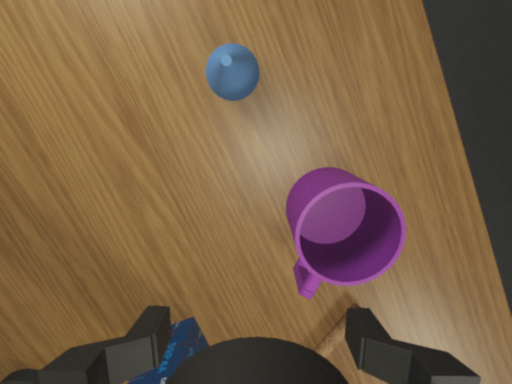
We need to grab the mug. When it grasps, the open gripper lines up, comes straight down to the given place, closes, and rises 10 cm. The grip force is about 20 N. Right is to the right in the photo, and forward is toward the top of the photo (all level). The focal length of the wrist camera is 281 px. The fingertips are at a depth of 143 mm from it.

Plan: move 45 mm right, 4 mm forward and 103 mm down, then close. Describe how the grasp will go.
It's held firmly, and lifts cleanly.

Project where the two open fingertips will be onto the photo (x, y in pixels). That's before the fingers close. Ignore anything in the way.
(259, 237) and (362, 237)
